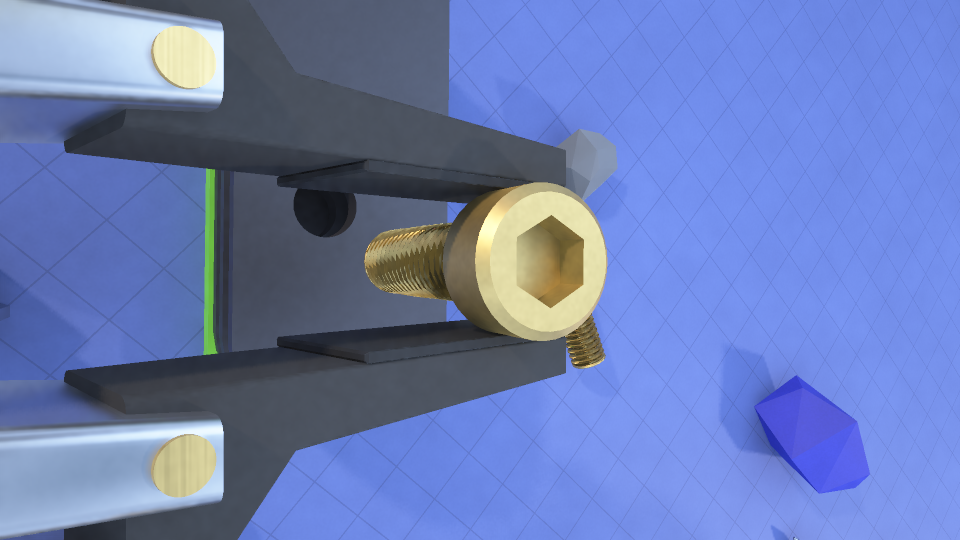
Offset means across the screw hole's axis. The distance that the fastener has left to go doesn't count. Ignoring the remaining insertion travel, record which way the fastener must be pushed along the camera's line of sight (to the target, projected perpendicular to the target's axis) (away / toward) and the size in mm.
Toward, 5.2 mm

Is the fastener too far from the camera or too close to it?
Too far from the camera, by 5.2 mm.

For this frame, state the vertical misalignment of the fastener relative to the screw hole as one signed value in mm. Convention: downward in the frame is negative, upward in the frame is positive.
-12.7 mm

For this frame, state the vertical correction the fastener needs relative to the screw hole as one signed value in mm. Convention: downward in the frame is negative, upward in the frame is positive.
+12.7 mm

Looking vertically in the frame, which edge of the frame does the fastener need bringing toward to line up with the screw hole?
The top edge
